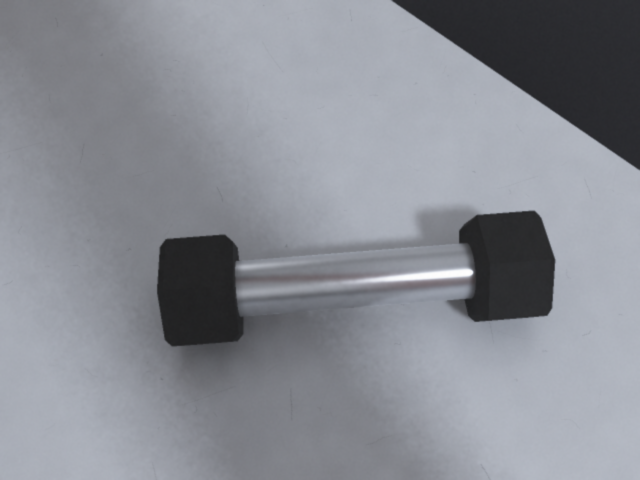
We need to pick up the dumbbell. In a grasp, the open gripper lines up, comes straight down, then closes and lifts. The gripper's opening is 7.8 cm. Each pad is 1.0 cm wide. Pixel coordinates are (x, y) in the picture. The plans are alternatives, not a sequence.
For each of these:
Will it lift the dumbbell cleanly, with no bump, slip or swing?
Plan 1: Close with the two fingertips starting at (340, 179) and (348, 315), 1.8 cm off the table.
Yes
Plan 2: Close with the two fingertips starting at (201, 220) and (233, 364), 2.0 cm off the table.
No
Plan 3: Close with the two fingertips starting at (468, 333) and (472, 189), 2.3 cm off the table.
No
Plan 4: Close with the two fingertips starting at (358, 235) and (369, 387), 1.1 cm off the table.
Yes
